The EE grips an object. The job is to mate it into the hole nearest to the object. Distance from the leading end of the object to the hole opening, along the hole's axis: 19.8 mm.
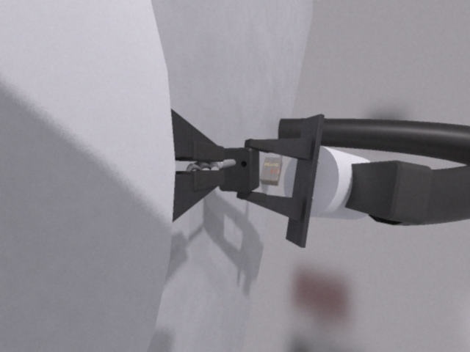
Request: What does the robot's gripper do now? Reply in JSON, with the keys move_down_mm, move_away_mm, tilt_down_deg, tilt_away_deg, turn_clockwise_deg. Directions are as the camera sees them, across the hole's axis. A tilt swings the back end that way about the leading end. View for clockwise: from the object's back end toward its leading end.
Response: {"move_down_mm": 0.9, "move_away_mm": -1.0, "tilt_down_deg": -2, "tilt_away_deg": 5, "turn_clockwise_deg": 0}
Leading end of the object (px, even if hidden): (232, 162)
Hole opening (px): (243, 164)
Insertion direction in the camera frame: [0.34, -0.05, 0.94]
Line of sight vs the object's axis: 16.2 degrees
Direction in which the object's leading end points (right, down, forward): [0.26, -0.09, 0.96]
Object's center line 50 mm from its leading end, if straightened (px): (186, 162)
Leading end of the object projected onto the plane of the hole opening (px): (242, 162)
